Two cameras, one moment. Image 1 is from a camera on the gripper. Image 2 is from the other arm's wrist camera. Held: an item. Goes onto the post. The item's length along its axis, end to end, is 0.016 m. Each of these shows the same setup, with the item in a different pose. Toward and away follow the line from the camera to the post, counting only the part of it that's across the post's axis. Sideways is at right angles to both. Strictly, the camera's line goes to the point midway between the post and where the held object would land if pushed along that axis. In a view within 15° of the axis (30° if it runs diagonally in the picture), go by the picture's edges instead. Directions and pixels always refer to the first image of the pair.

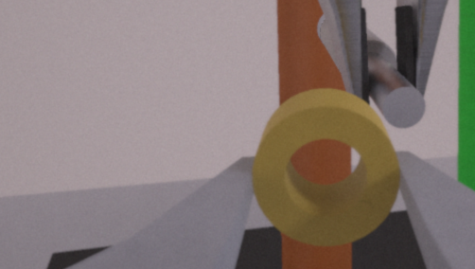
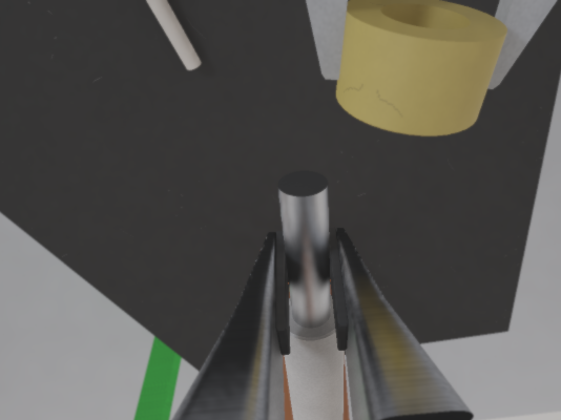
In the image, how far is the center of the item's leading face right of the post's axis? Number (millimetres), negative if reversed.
-22

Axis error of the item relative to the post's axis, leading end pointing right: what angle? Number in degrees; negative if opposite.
4

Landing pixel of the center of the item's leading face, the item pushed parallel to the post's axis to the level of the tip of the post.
(317, 127)

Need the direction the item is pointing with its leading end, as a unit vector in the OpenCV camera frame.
[0.02, -0.20, 0.98]

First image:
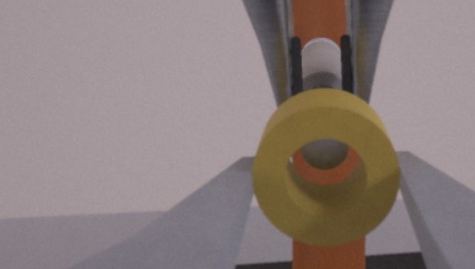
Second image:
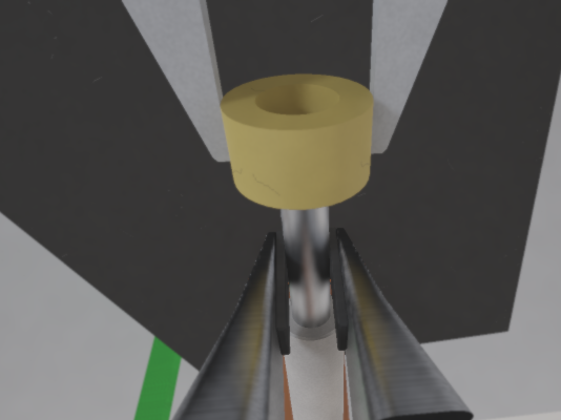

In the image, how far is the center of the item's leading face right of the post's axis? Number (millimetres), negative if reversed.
0

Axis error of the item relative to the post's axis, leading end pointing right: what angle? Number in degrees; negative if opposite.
0

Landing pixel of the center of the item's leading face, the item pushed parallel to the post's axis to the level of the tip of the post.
(324, 147)

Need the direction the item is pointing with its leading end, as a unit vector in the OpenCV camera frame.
[0.02, -0.20, 0.98]

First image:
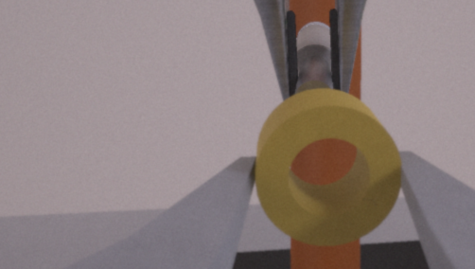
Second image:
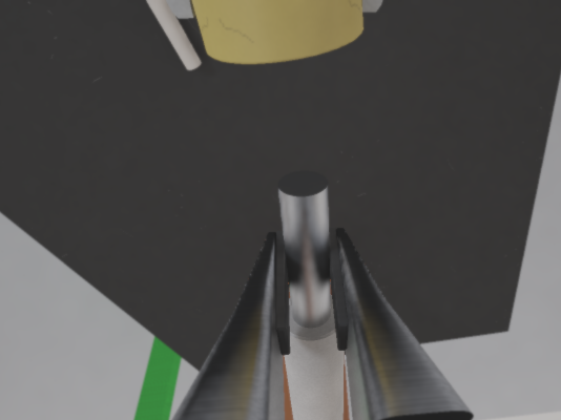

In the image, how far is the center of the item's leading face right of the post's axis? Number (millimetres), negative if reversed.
2

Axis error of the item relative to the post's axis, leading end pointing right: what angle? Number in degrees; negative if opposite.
-5

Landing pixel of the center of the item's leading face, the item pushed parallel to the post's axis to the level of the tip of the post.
(320, 117)

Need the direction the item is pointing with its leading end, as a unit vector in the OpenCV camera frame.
[-0.07, -0.19, 0.98]

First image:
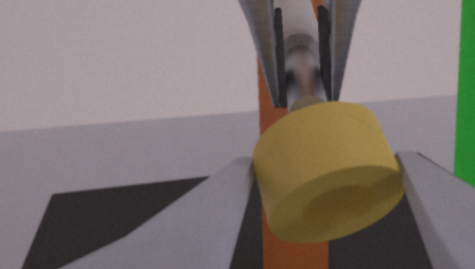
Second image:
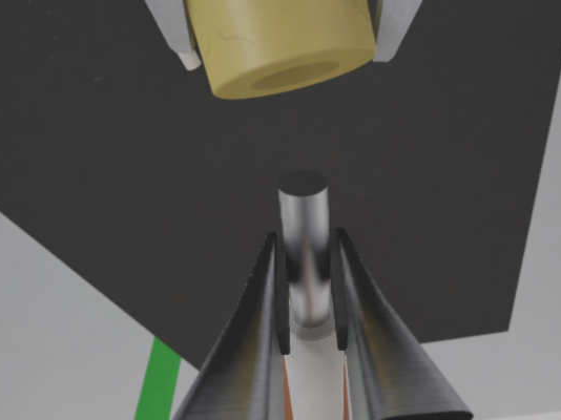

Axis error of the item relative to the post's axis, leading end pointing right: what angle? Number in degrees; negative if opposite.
-8

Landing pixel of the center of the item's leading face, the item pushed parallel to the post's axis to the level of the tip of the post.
(308, 100)

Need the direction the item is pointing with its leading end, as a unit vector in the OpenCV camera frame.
[-0.27, -0.72, 0.64]

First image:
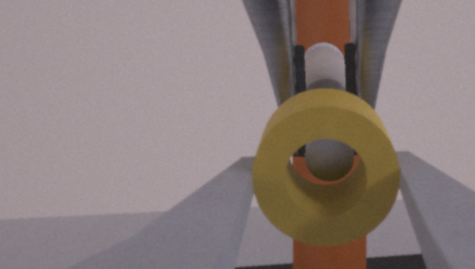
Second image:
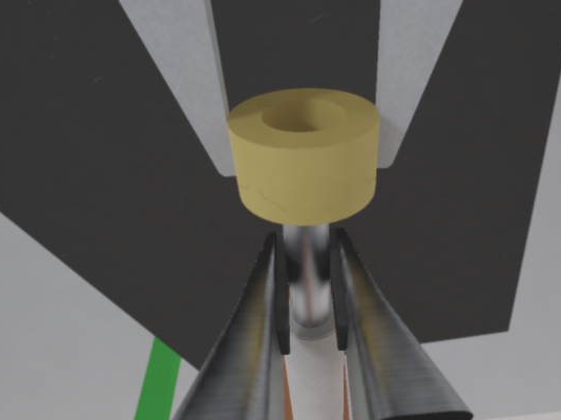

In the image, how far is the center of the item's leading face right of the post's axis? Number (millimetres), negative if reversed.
-1

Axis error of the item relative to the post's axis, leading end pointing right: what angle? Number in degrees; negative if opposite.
0

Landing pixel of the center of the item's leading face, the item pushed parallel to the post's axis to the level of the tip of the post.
(324, 150)

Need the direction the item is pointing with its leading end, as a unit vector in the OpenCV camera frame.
[0.02, -0.20, 0.98]
